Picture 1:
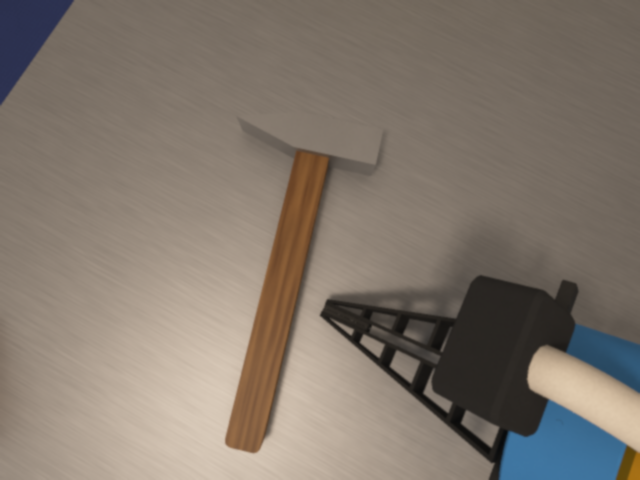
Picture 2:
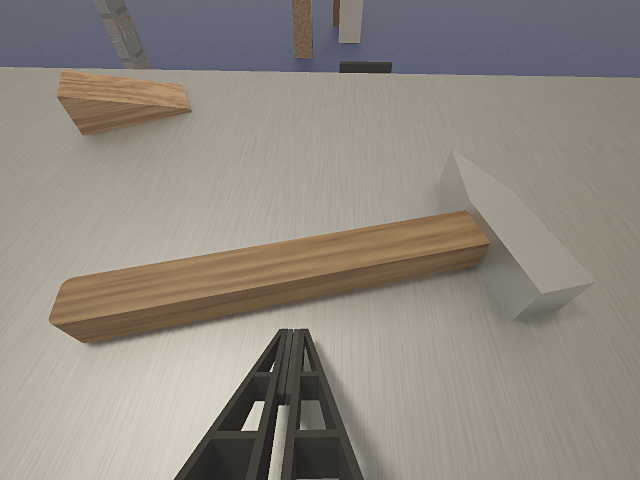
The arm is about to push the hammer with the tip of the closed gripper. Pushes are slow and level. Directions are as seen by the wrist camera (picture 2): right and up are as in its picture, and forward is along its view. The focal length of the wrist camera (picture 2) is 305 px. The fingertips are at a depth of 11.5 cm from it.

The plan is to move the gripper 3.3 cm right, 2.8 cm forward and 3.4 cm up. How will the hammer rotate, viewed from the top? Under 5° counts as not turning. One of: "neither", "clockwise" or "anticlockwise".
clockwise

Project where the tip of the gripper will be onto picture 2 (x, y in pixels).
[369, 242]

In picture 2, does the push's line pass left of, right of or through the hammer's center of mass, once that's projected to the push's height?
Left of it
